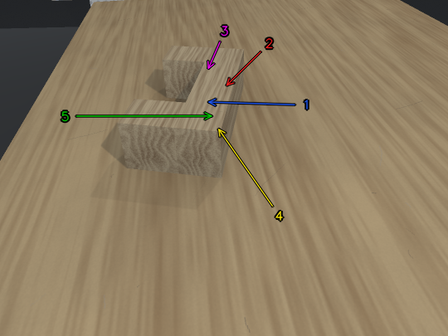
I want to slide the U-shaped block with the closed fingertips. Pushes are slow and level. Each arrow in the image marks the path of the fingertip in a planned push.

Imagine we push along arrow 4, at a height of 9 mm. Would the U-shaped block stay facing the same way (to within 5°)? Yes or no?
No
